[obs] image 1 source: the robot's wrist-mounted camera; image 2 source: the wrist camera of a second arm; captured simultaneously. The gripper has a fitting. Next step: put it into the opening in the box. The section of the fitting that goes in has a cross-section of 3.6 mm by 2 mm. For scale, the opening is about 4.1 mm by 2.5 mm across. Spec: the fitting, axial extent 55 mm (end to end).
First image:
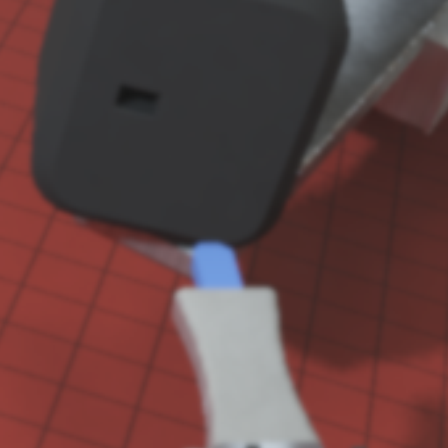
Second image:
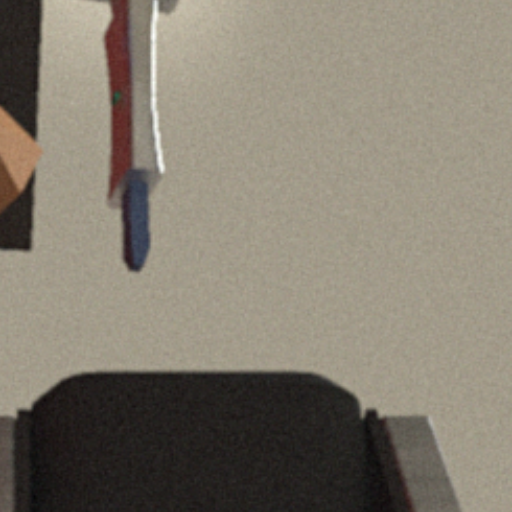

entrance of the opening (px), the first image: [138, 101]
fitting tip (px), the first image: [208, 248]
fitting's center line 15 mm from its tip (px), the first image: [234, 346]
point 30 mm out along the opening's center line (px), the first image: [141, 269]
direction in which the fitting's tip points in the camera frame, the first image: [-0.10, -0.64, 0.76]
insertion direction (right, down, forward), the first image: [0.01, -0.62, 0.78]
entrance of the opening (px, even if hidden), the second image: [180, 443]
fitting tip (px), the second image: [136, 268]
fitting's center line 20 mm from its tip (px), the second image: [131, 101]
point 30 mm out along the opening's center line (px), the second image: [167, 204]
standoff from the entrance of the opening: 16.5 mm
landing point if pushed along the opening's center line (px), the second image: [142, 409]
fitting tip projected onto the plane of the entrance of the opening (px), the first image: [202, 159]
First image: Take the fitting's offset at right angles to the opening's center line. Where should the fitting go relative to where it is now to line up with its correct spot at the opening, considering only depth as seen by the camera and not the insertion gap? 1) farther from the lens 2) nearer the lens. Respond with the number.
2
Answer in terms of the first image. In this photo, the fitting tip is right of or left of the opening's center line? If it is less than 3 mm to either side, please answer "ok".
right
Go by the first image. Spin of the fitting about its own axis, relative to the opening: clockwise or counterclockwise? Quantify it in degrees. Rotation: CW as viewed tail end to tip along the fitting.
11.1° counterclockwise
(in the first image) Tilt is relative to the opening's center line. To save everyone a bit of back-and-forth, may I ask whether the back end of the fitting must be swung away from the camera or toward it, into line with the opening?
Toward
